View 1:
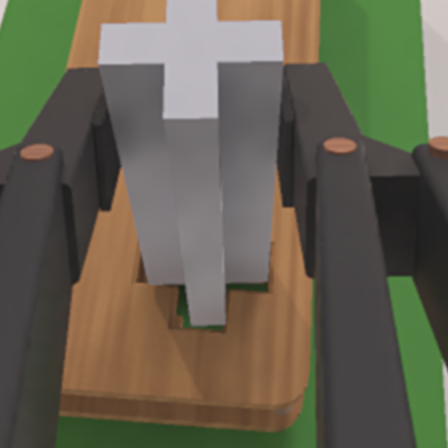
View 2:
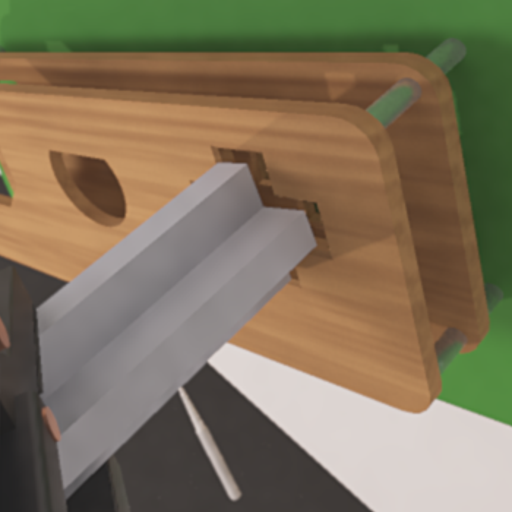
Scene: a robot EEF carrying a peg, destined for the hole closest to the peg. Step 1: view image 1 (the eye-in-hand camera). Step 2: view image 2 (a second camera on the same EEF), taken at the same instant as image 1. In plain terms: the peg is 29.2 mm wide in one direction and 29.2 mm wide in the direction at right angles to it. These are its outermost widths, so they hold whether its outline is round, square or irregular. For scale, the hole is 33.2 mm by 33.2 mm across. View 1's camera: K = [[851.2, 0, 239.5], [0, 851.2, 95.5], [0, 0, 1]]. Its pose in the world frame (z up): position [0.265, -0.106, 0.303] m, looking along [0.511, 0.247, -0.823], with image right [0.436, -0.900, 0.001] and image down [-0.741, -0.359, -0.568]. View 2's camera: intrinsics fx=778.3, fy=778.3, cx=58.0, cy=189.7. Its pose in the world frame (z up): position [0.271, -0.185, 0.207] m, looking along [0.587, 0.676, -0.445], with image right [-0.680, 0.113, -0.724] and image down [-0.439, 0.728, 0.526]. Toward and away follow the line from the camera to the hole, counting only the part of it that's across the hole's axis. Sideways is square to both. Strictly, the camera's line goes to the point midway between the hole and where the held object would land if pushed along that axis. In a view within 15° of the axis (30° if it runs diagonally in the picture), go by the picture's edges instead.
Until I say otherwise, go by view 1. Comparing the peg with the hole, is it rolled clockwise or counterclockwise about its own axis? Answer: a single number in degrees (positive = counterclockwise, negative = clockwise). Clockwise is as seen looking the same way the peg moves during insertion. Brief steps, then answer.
Across its leading end, its midline runs from (149, 269) to (267, 266)
Matched to the hole, that would run from (149, 263) to (267, 271)
So it's rolled about 6° counterclockwise
Final answer: 6

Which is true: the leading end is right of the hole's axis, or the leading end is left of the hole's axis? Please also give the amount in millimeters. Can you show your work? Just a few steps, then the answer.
Leading end at (208, 267), hole at (204, 263)
Gap along the axis ≈ 3.0 mm
Pushed straight in, it lands at (208, 272)
Its miss has a component of 3.5 px right
Scale that way ≈ 3.99 px/mm
Offset = 3.5 / 3.99 = 0.9 mm
Final answer: Right, 0.9 mm

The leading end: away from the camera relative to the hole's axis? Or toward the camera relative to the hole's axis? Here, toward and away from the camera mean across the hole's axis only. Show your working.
View 1: leading end at (208, 267), hole at (204, 263)
View 2: leading end at (254, 221), hole at (256, 217)
Let g be the gap along the axis, d the offset away from view 1's camera, and s the offset to the right in view 1
s ≈ 0.9 mm
In view 1 it looks -1.2 mm out along the axis: 0.4 g + 0.92 d = -1.2
In view 2 it looks 0.8 mm out along the axis: 0.81 g + 0.51 d - 0.3 s = 0.8
Solving: g = 2.9 mm, d = -2.6 mm
Final answer: Toward
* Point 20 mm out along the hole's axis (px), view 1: (201, 228)
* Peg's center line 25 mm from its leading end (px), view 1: (204, 222)
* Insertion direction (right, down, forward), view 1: [0.00, 0.57, 0.82]
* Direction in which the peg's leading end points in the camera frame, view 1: [0.00, 0.57, 0.82]
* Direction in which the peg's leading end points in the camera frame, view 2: [0.72, -0.53, 0.45]
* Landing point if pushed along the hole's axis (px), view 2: (263, 214)

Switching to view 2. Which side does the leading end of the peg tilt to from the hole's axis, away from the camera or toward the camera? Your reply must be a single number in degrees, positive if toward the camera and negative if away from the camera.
0

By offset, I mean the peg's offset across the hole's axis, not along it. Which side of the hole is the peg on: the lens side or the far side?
the lens side

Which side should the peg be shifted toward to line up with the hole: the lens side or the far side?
the far side
